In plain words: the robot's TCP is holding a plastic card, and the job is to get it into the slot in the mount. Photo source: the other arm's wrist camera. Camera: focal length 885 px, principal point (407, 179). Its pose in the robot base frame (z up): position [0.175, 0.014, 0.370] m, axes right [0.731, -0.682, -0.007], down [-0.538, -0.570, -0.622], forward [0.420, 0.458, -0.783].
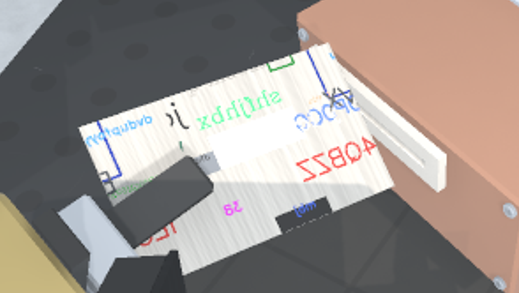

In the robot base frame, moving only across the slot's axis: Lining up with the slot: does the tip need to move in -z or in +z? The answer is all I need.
-z

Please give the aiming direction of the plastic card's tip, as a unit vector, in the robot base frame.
[0.98, -0.20, -0.08]

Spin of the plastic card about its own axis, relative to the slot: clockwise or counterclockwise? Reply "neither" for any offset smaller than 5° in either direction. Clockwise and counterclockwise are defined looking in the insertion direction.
Clockwise

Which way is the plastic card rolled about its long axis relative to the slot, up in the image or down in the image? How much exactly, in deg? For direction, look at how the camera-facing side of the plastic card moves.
30° down

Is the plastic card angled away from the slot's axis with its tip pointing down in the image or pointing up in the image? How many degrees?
10° down

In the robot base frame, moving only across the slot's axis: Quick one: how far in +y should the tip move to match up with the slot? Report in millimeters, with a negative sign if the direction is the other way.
3

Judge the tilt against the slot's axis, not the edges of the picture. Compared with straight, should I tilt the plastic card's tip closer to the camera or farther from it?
Farther from the camera.

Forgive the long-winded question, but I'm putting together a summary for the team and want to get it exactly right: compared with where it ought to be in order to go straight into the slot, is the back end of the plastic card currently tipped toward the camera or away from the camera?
Away

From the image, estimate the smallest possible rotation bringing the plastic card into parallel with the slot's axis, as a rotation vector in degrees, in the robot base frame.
[0, -5, 10]

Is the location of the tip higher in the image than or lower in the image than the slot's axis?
Higher

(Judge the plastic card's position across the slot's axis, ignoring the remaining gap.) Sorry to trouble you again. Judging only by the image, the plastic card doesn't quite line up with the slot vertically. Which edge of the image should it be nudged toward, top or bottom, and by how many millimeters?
Bottom, 3 mm

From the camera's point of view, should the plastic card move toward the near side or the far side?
Toward the far side.
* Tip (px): (361, 113)
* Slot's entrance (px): (371, 118)
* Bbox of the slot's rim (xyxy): [321, 72, 424, 167]
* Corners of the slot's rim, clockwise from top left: (321, 72), (424, 161), (424, 167), (322, 78)
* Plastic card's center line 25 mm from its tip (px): (295, 139)
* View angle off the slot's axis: 66°
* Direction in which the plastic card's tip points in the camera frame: [0.85, -0.36, 0.38]
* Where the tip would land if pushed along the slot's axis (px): (376, 104)
